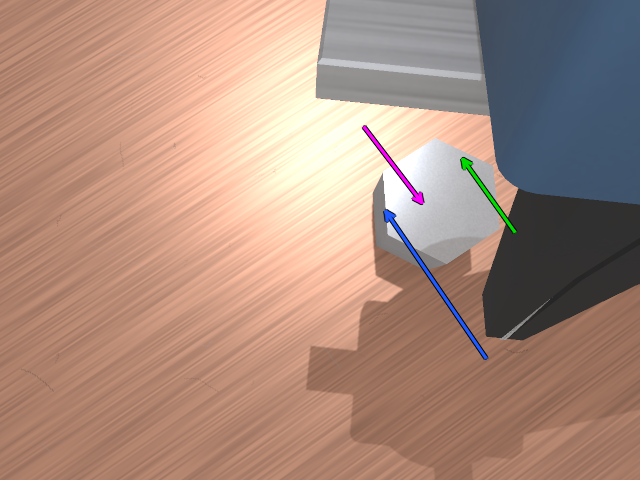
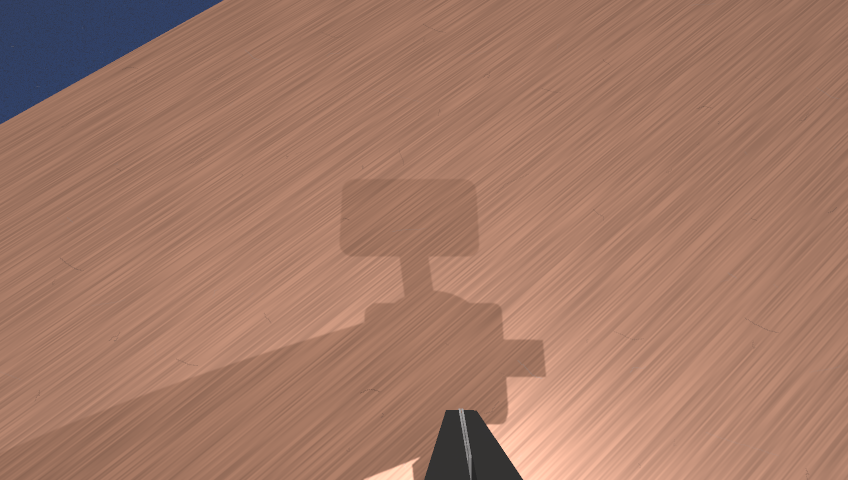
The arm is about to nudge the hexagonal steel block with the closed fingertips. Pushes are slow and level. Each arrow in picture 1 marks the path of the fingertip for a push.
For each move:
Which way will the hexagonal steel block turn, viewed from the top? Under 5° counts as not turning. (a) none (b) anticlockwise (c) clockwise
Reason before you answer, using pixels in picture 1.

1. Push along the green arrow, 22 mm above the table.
Center of mass: [430, 209]
Path: [514, 231] to [463, 159]
Looking along the push, its line passes 22 mm right of the center of mass.
Pushing on the right turns it counterclockwise.
Answer: b
